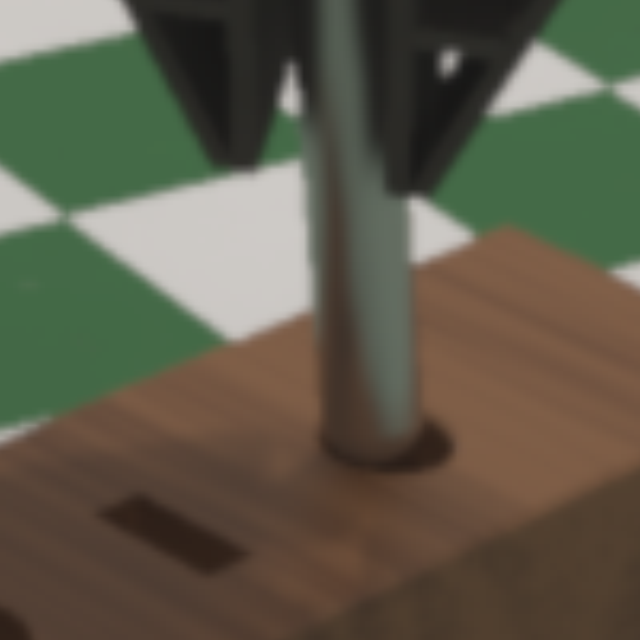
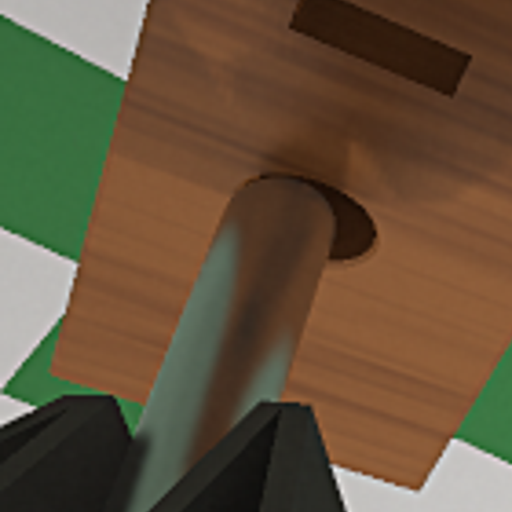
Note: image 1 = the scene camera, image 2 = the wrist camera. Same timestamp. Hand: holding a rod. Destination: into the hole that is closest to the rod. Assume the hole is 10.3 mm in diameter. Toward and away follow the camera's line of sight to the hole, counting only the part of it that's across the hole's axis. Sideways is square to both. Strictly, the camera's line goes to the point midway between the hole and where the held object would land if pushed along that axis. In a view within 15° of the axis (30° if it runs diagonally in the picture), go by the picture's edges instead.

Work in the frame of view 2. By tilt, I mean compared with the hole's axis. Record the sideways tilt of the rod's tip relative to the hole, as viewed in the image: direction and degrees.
Left, 6°

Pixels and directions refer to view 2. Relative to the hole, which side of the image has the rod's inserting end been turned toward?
Left

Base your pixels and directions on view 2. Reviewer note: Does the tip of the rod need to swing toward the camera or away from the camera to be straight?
The tip needs to swing 5° toward the camera.

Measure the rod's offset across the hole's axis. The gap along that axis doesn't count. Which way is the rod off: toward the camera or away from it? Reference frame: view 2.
Toward the camera, 3 mm.

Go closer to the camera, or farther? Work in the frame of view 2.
Farther.

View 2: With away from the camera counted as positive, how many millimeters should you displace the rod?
3 mm

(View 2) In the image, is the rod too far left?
Yes

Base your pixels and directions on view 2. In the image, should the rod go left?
No

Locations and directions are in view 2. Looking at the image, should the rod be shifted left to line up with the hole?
No
